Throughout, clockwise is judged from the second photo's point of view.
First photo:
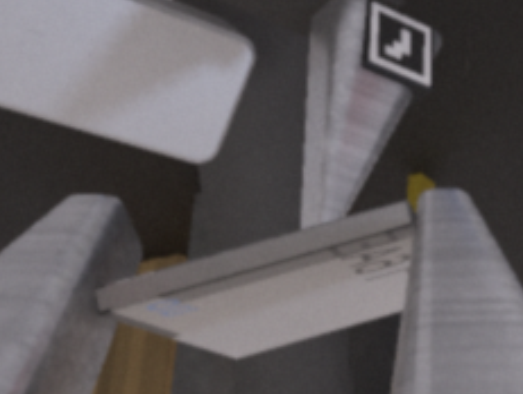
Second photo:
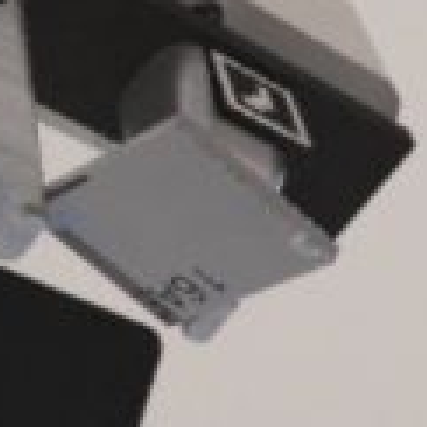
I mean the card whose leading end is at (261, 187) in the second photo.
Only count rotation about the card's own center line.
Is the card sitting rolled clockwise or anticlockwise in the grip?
Clockwise
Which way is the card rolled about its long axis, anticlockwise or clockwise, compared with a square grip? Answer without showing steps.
Clockwise
